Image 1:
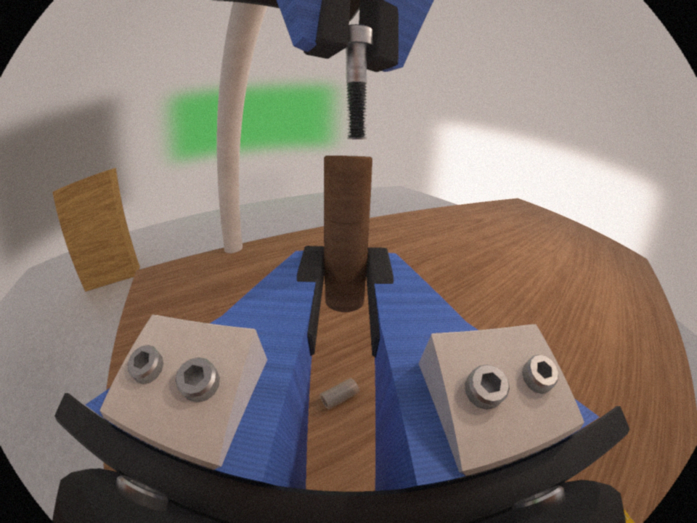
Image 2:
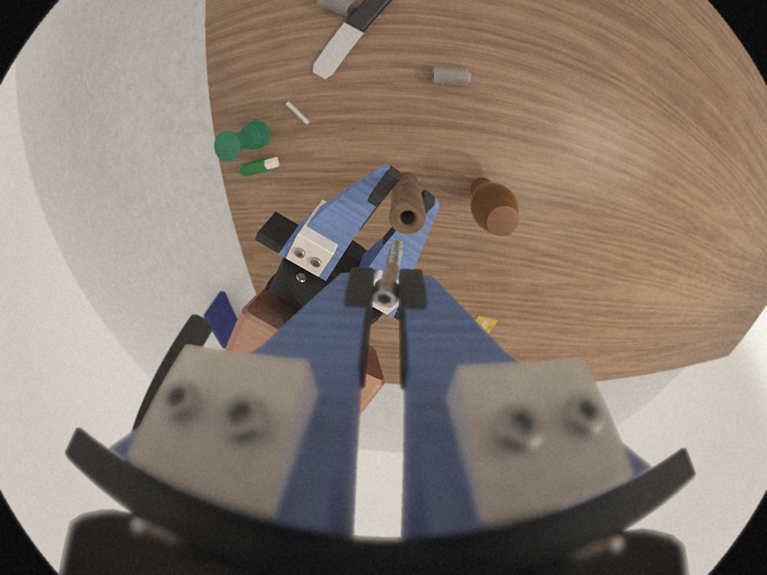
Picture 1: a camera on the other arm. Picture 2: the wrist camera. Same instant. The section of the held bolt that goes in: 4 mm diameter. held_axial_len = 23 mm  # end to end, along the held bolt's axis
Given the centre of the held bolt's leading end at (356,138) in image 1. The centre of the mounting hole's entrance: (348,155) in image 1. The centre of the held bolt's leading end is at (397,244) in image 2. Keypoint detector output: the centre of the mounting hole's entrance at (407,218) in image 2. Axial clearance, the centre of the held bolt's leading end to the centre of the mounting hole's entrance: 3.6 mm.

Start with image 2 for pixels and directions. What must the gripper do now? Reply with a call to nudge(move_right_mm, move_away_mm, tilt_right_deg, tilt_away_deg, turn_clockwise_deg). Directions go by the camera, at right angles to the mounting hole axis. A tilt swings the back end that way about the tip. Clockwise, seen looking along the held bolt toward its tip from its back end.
nudge(3.1, -7.0, 6, -5, 0)
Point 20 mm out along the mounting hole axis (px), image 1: (350,72)
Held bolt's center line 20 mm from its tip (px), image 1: (356,42)
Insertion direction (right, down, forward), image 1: [-0.03, 0.90, 0.43]
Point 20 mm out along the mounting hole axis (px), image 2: (408,251)
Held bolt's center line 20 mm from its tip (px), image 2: (386,289)
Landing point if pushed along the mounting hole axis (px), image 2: (397,239)
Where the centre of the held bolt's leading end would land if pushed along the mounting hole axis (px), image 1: (356,156)
